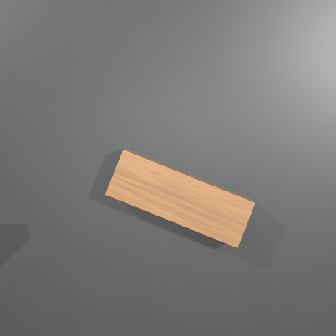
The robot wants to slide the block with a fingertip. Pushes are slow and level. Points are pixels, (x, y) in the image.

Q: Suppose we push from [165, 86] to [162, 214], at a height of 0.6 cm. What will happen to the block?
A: It slides, and turns counterclockwise by about 40° (seen from above).

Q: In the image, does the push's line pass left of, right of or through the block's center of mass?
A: Left of it

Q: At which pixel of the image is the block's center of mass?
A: [179, 196]
